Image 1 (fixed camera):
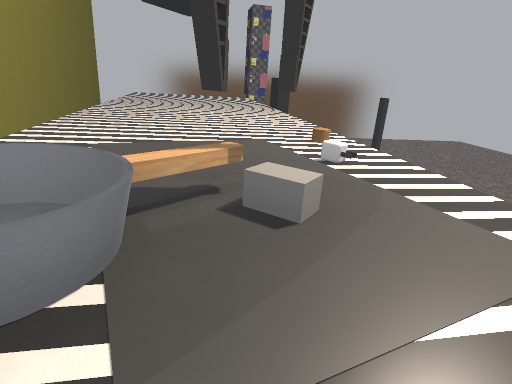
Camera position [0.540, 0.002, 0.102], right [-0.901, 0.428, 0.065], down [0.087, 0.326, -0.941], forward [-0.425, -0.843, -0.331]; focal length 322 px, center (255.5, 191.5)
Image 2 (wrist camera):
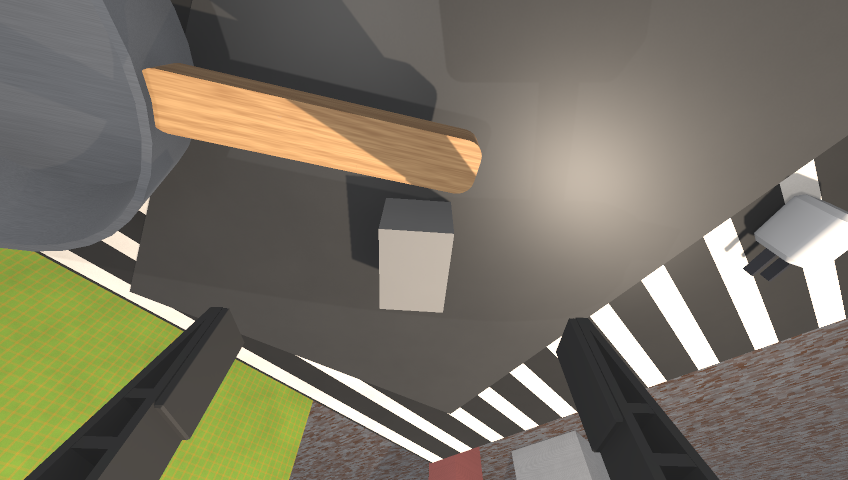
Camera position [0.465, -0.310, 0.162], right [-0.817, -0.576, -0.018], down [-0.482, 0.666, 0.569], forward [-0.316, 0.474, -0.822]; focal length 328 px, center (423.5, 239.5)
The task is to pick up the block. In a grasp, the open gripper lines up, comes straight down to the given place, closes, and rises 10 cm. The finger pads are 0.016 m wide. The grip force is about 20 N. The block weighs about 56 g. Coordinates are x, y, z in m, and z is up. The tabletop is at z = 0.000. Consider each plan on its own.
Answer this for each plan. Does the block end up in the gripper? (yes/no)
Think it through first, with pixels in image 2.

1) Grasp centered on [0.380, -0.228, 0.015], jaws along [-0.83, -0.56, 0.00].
Open fingertips: [375, 258] and [556, 263]
Their height above the table: 0.015 m
Way in: clear.
The fingers overlap it by 0.017 m from their tips.
Width at the pads: 0.035 m
Once gripped, the pads press on it head-on.
Weight: about 56 g
Center of mass: [414, 256], 0.003 m horizontally from the middle of where it's gripped
The pads can hold that.
Answer: yes

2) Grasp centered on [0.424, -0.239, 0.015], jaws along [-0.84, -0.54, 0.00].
Open fingertips: [312, 203] and [513, 211]
Their height above the table: 0.015 m
Way in: clear.
The fingers overlap it by 0.017 m from their tips.
Width at the pads: 0.035 m
Once gripped, the pads press on it head-on.
Weight: about 56 g
Center of mass: [414, 256], 0.026 m horizontally from the middle of where it's gripped
The pads can hold that.
Answer: yes

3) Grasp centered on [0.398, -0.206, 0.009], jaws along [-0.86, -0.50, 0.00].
Open fingertips: [332, 257] and [503, 271]
Their height above the table: 0.009 m
Way in: clear.
The fingers overlap it by 0.023 m from their tips.
Width at the pads: 0.035 m
Once gripped, the pads press on it head-on.
Weight: about 56 g
Center of mass: [414, 256], 0.011 m horizontally from the middle of where it's gripped
The pads can hold that.
Answer: yes

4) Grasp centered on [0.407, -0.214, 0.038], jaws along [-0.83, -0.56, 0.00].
Open fingertips: [309, 278] and [513, 284]
Their height above the table: 0.038 m
Way in: clear.
Between the pads: nothing. They close 0.006 m short of it.
Answer: no

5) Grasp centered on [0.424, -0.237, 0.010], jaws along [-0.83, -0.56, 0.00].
Open fingertips: [314, 202] and [509, 207]
Their height above the table: 0.010 m
Way in: clear.
The fingers overlap it by 0.022 m from their tips.
Width at the pads: 0.035 m
Once gripped, the pads press on it head-on.
Weight: about 56 g
Center of mass: [414, 256], 0.026 m horizontally from the middle of where it's gripped
The pads can hold that.
Answer: yes

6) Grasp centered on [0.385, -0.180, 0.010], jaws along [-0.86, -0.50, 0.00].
Open fingertips: [333, 293] and [491, 305]
Their height above the table: 0.010 m
Way in: clear.
Between the pads: nothing. They close 0.005 m to the side of it.
Answer: no
